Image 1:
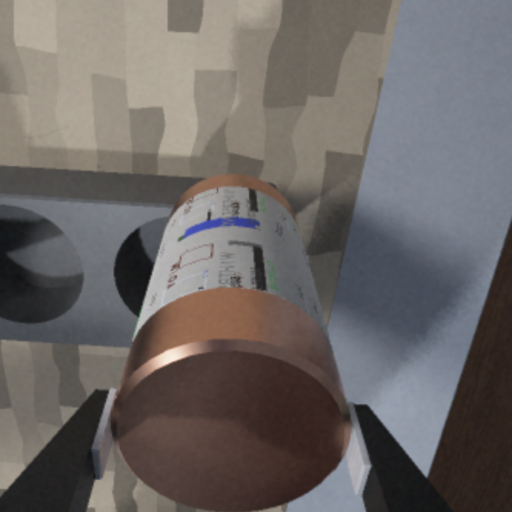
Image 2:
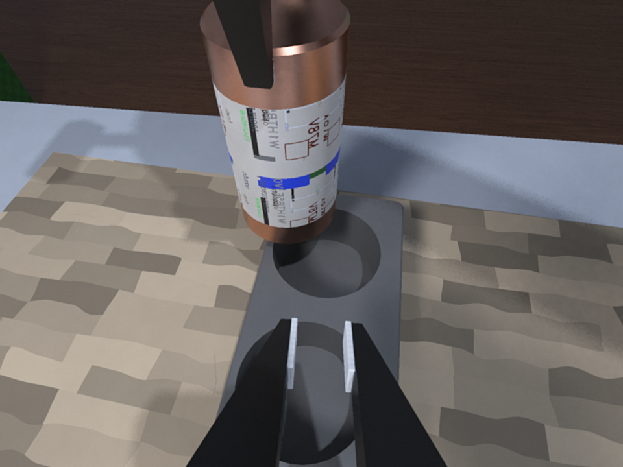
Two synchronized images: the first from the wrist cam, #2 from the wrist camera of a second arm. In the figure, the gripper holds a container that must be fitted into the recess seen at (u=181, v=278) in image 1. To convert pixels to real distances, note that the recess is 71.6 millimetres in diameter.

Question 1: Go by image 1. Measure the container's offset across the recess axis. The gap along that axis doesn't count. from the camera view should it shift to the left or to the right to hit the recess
to the left

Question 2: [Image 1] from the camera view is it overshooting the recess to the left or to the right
to the right

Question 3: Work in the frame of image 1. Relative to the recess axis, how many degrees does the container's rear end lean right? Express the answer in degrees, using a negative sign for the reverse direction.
0.0

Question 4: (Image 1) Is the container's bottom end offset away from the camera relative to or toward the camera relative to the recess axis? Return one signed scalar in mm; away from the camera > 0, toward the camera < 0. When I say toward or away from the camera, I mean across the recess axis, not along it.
-31

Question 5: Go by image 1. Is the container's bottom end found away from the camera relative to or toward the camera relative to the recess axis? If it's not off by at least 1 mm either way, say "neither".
toward
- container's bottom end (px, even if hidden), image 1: x=231, y=236
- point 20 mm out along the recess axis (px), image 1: x=177, y=298
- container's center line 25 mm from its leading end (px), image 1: x=231, y=259
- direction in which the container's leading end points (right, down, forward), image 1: [0.04, -0.50, 0.87]
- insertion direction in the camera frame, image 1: [0.04, -0.50, 0.87]
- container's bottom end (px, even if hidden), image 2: x=289, y=207
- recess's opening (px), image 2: x=326, y=249
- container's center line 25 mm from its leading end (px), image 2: x=287, y=182
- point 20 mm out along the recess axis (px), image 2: x=327, y=231
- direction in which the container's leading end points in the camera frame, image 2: [0.01, 0.59, 0.80]
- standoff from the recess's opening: 8 mm
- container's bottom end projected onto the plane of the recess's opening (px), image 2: x=289, y=214
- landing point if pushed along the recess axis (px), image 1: x=231, y=229

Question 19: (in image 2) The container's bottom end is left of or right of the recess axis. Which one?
left

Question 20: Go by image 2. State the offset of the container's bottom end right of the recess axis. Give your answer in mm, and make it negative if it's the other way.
-25
